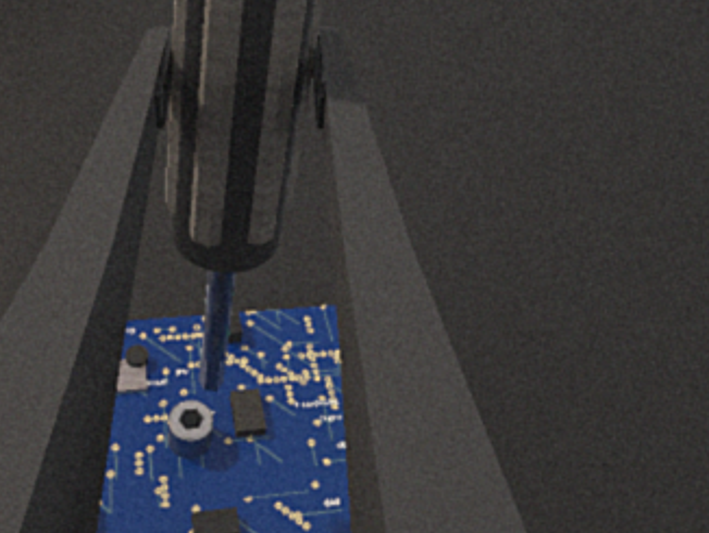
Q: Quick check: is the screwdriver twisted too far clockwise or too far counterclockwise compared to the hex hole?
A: clockwise
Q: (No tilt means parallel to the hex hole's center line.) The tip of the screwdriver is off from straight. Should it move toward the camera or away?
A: toward
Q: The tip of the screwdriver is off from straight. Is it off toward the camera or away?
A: away
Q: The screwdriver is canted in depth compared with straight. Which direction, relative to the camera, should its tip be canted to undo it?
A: Toward the camera
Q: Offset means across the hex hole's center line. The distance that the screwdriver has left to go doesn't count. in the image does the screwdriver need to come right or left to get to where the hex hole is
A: left
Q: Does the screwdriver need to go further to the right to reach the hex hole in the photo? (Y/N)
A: N
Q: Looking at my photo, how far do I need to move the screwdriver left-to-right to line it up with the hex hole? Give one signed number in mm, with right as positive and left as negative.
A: -3.7 mm
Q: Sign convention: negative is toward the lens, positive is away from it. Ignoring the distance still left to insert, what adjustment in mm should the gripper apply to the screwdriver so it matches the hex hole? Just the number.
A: 7.5
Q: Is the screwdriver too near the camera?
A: Yes
